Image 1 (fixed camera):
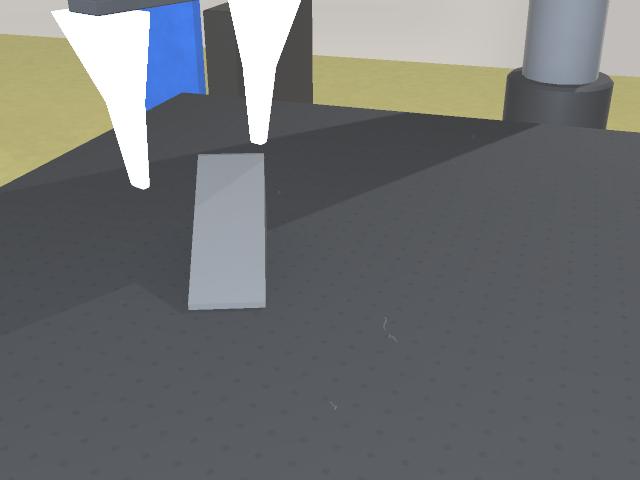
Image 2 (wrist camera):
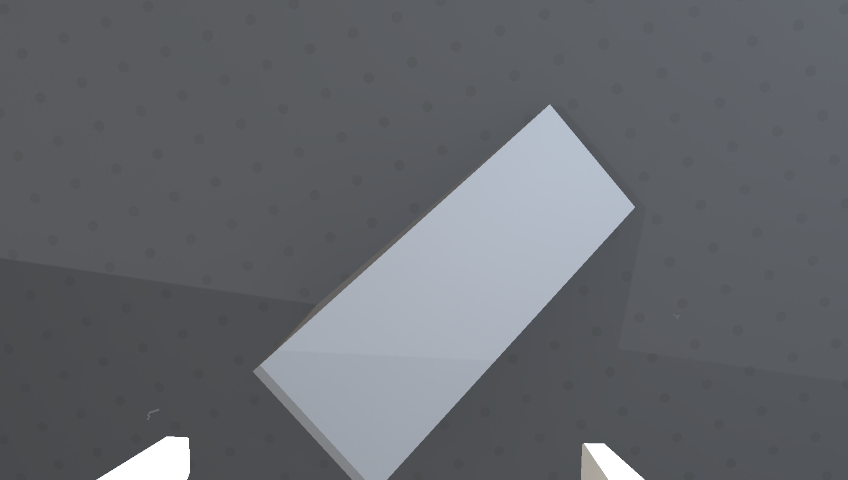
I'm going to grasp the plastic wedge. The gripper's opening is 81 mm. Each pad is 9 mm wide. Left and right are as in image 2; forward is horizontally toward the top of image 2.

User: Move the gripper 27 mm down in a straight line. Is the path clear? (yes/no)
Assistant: yes
